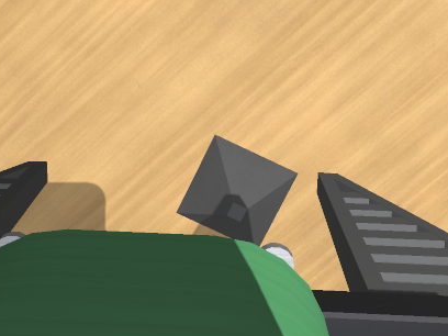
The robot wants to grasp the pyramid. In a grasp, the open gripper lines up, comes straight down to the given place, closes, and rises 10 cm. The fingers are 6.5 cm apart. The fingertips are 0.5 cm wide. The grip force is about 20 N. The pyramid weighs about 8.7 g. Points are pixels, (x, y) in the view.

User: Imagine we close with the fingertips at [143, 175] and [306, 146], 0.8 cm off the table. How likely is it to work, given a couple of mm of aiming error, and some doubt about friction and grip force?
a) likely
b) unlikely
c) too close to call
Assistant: b
